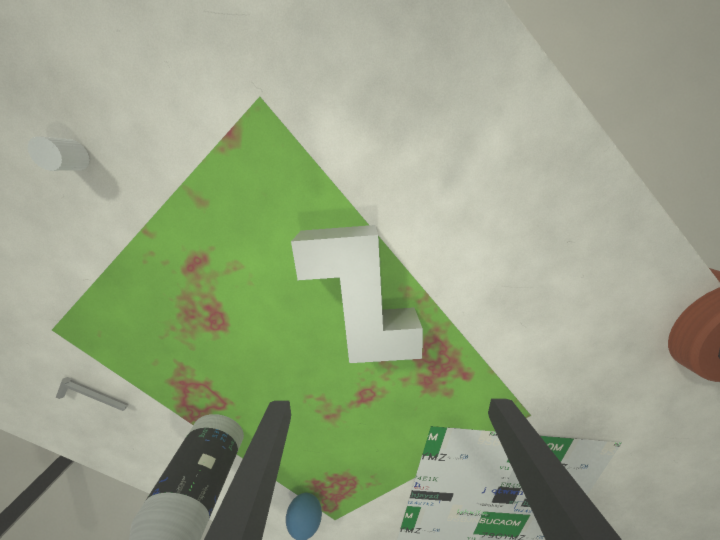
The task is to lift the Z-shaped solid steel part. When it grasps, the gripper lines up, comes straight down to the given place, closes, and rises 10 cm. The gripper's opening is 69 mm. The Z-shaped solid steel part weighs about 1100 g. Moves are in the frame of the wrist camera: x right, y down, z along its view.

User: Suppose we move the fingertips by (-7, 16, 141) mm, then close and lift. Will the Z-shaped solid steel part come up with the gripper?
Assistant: No

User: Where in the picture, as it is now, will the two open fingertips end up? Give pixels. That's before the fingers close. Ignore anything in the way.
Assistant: (323, 343) and (403, 342)

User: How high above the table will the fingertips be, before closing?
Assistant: 8 mm

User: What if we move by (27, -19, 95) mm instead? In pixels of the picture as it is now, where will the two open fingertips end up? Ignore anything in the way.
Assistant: (363, 310) and (462, 309)

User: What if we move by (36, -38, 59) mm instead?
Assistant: (381, 286) and (503, 285)

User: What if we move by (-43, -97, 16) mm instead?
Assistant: (194, 148) and (364, 147)

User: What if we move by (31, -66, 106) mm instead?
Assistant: (369, 245) and (462, 244)

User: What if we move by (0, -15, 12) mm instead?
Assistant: (298, 353) and (474, 352)

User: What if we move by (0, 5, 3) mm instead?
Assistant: (292, 415) and (484, 414)

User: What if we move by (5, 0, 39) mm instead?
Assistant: (321, 367) and (462, 366)

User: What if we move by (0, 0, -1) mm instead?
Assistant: (290, 408) and (490, 406)
